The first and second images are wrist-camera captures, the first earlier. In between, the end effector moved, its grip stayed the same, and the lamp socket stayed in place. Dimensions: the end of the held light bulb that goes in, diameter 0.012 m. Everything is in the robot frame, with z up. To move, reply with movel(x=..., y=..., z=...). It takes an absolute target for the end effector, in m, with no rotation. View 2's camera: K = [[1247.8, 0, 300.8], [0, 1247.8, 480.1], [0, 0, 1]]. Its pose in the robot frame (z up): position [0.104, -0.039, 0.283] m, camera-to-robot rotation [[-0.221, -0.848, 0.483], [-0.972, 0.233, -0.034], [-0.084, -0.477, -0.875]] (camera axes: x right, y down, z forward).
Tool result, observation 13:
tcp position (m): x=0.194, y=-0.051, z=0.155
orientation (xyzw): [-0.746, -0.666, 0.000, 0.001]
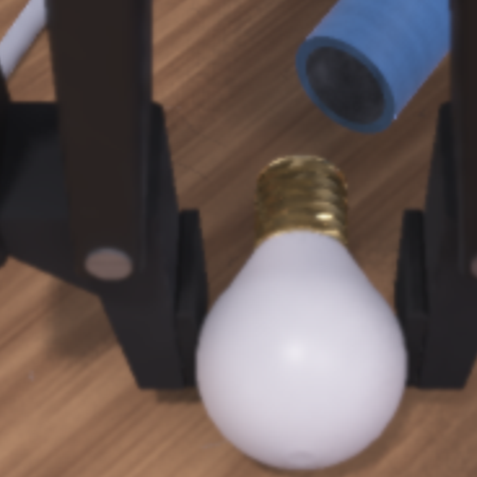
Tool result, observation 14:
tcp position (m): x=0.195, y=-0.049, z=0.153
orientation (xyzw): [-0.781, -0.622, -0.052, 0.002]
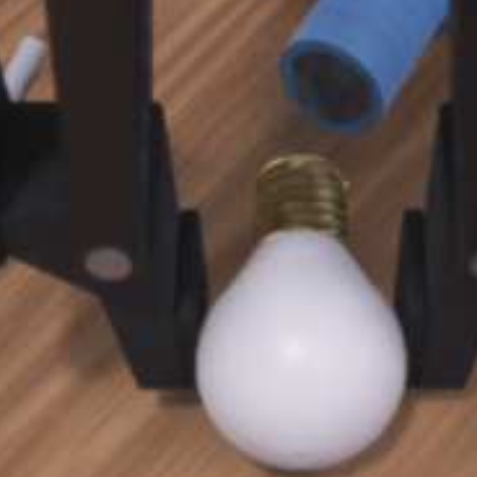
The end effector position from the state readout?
x=0.195, y=-0.049, z=0.153
